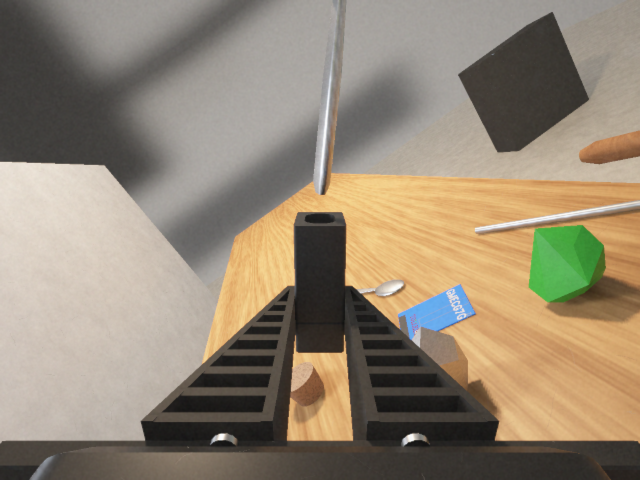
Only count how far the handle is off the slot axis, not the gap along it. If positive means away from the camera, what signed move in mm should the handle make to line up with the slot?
-5.3 mm

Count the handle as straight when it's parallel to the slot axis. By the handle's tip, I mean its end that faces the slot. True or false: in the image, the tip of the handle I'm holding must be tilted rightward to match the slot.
True

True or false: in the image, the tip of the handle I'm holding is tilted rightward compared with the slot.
False

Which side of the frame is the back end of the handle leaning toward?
Right
